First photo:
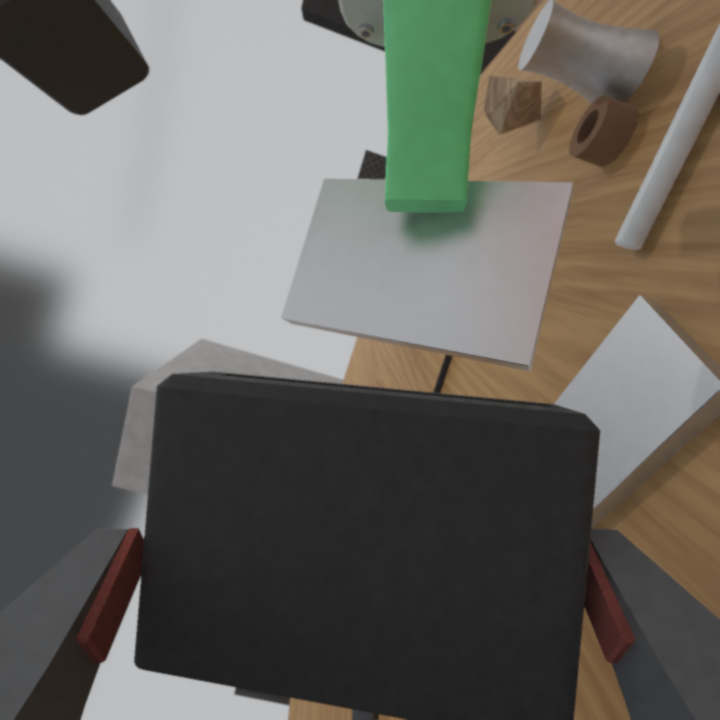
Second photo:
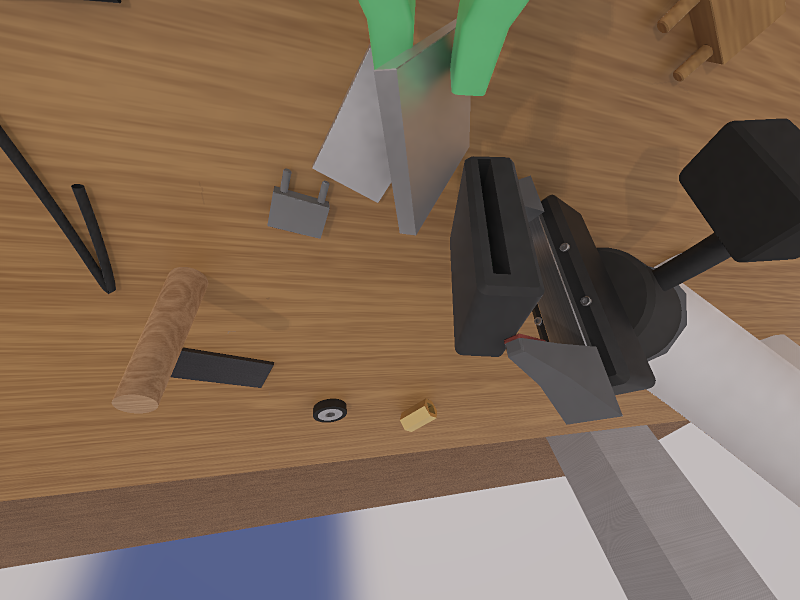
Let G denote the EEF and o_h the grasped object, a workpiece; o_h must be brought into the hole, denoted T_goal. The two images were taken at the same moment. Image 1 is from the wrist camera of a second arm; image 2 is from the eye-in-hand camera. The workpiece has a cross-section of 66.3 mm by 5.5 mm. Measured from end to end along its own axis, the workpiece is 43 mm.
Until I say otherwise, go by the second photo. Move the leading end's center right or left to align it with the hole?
Right
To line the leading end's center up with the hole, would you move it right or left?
Right
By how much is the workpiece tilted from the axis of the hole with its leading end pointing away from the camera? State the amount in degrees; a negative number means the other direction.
-8
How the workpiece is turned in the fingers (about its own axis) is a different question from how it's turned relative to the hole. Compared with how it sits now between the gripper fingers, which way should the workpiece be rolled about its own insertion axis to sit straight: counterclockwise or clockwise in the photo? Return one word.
counterclockwise
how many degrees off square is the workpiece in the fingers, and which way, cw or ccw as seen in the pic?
20° cw
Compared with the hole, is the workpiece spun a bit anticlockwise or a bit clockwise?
clockwise
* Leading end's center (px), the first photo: [391, 342]
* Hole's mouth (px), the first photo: [380, 389]
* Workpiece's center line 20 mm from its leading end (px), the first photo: [412, 267]
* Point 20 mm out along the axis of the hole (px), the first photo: [389, 290]
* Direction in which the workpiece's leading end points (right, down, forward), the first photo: [-0.27, 0.96, -0.11]
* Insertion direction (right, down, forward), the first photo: [-0.09, 1.00, 0.01]
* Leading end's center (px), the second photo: [440, 183]
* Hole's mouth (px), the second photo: [491, 208]
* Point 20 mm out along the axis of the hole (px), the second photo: [505, 163]
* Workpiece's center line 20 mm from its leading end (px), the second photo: [437, 126]
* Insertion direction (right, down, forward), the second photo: [0.00, 0.54, 0.84]
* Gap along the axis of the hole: 11 mm
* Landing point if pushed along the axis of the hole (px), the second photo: [437, 205]
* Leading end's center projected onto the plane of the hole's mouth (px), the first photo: [388, 383]
